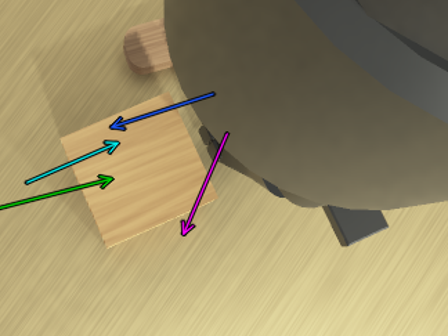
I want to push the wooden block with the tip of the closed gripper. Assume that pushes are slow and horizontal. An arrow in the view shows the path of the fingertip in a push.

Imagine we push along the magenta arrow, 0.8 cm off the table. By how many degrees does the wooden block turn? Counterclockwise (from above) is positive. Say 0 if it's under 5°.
-33
